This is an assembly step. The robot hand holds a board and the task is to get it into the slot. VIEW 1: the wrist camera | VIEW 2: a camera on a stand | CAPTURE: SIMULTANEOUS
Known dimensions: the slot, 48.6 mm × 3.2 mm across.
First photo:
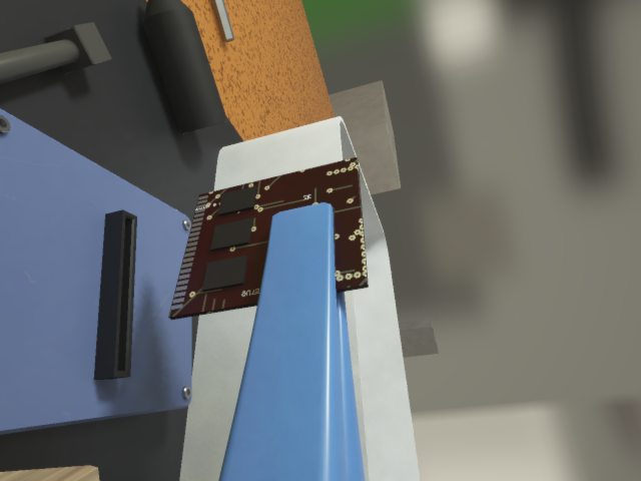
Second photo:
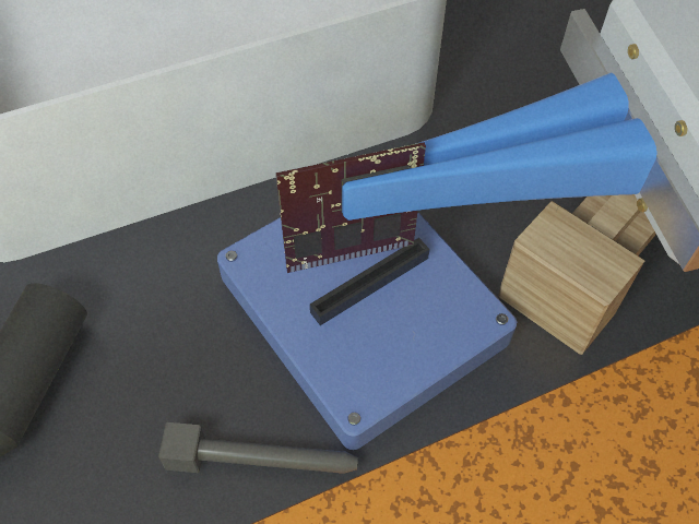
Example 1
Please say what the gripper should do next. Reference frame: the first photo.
Twist the board 20.4 deg counterclockwise, as seen from its rear end. Shift the board 8 mm down in the image and 4 mm toward the camera. Then push it straight in.
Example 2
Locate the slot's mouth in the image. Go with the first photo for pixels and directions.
(126, 289)
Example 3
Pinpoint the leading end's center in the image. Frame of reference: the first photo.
(186, 250)
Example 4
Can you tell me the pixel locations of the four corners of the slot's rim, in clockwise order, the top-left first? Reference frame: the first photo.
(126, 216), (133, 219), (126, 370), (118, 370)
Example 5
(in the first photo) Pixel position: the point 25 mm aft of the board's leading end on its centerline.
(260, 235)
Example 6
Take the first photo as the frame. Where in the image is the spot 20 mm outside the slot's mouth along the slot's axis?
(182, 279)
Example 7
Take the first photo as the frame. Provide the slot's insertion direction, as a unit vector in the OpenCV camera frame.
[-0.95, 0.19, 0.23]
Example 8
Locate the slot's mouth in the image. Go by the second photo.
(370, 276)
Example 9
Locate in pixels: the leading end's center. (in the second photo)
(350, 257)
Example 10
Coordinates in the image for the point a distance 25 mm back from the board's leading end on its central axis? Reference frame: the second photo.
(351, 217)
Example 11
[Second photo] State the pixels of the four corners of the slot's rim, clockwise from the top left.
(316, 305), (418, 242), (423, 248), (321, 311)
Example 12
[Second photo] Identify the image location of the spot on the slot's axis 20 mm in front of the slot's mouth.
(372, 247)
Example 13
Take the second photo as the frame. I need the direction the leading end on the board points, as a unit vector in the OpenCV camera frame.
[0.00, 0.53, 0.85]
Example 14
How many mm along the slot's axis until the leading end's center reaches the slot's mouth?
21 mm
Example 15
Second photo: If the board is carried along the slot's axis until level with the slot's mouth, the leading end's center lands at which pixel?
(350, 286)
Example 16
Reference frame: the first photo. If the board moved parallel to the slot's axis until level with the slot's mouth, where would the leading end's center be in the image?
(129, 262)
